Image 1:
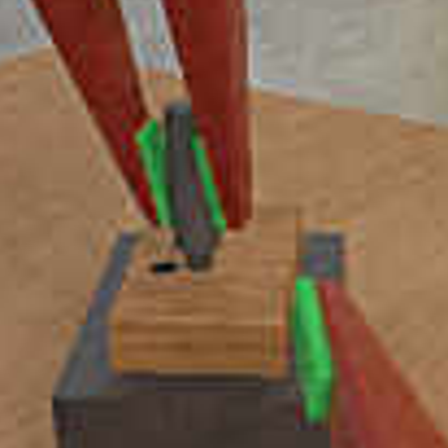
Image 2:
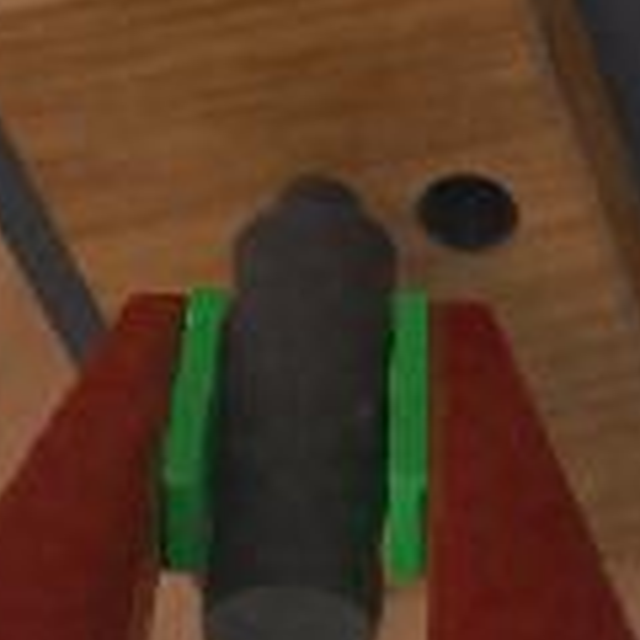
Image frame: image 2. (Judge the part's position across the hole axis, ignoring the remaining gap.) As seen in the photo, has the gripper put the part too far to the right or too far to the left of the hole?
It has put it too far to the left.

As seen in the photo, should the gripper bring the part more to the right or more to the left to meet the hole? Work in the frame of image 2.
It should bring it more to the right.

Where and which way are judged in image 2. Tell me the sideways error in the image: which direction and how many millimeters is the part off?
Left, 9.6 mm

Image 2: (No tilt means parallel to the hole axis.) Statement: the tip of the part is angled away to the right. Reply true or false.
false

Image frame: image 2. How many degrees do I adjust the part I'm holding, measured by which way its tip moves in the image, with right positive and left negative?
4°

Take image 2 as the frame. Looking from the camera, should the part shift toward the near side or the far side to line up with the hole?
Far side

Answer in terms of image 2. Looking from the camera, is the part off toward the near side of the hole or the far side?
Near side

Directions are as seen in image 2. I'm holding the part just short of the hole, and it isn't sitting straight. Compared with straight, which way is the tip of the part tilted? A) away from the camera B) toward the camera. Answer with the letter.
B

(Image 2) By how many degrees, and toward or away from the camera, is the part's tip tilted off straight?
4 degrees, toward the camera.
